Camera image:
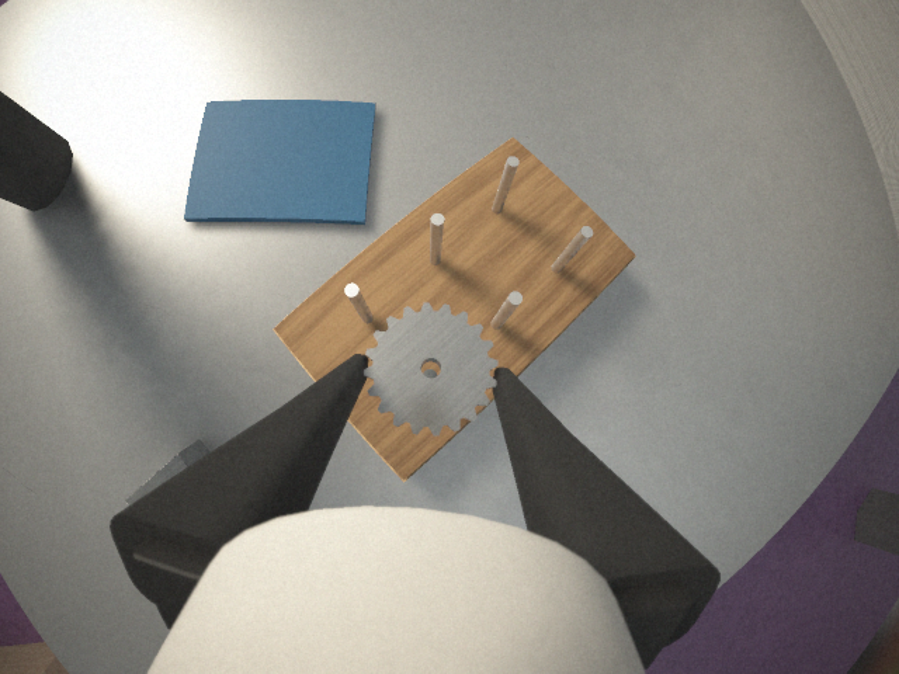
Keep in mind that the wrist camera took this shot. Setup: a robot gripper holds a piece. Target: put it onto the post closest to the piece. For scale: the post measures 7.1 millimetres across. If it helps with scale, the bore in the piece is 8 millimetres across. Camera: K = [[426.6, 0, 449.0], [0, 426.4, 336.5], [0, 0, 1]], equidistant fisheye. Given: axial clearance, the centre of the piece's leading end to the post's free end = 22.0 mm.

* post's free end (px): x=429, y=376
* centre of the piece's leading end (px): x=430, y=371
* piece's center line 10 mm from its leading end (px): x=431, y=368
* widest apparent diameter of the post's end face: 15 px
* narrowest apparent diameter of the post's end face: 15 px
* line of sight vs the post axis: 5°
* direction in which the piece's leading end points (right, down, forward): [-0.06, 0.18, 0.98]
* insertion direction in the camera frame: [-0.05, 0.19, 0.98]
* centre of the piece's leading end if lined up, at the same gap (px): x=430, y=371
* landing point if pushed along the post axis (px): x=430, y=376
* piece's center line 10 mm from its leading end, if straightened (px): x=431, y=368
